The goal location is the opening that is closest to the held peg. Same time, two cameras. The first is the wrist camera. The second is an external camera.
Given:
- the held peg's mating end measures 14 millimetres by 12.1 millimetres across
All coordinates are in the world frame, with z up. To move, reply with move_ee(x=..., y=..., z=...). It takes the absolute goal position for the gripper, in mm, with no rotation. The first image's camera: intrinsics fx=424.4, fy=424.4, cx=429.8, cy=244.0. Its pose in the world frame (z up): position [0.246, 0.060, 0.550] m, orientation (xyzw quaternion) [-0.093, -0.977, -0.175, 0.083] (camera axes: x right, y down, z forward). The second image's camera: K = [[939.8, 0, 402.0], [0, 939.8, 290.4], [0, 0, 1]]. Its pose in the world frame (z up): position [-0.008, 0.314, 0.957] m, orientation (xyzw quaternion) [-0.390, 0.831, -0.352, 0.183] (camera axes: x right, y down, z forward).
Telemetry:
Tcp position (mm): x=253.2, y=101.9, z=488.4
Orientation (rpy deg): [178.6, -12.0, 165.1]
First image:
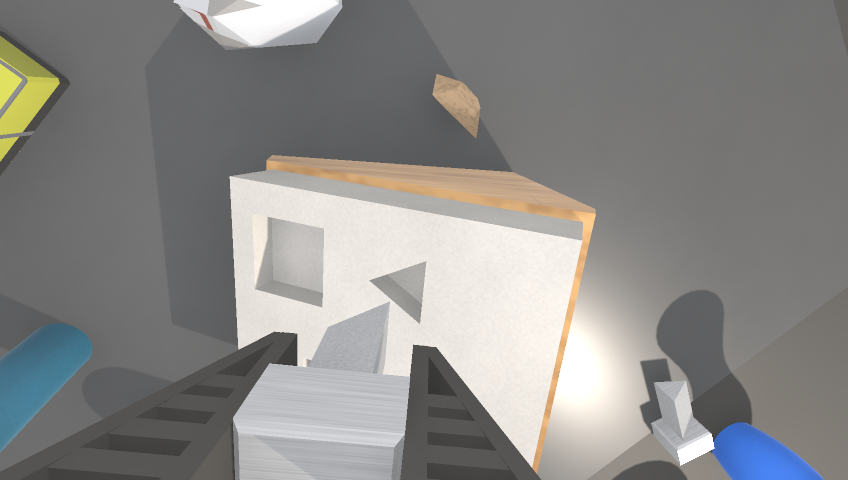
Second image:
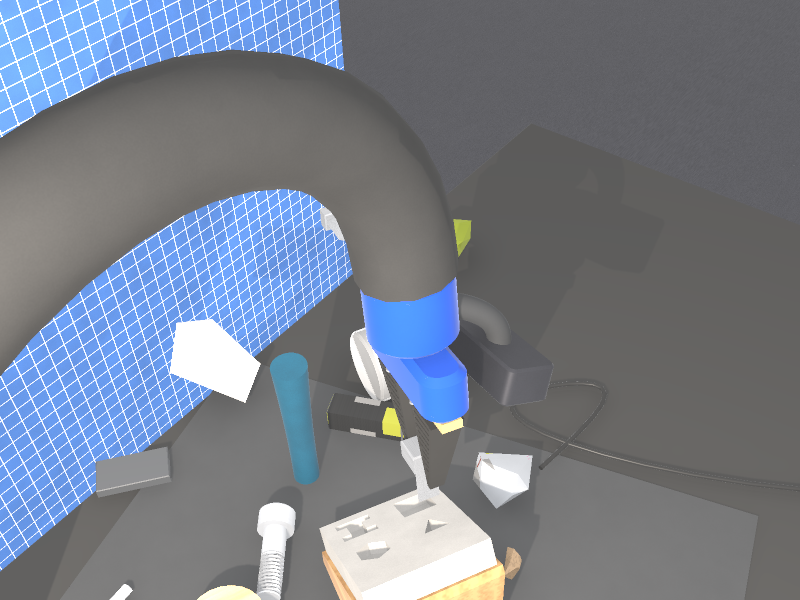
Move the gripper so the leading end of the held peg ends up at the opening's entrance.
move_ee(x=243.1, y=104.2, z=468.7)
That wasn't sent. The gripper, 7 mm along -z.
move_ee(x=253.2, y=101.9, z=481.4)
